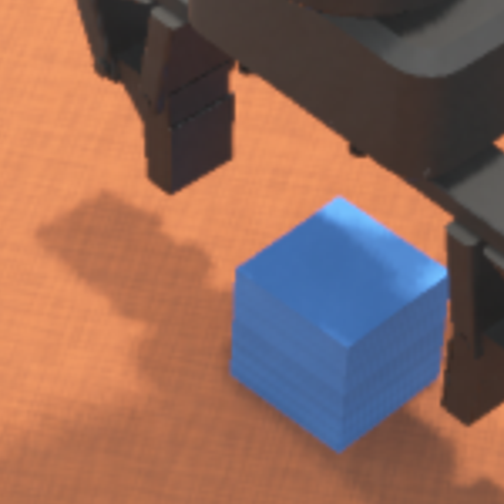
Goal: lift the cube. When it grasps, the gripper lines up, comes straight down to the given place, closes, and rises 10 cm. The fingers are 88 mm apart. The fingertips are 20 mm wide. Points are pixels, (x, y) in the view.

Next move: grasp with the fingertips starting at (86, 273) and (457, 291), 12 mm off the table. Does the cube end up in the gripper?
No
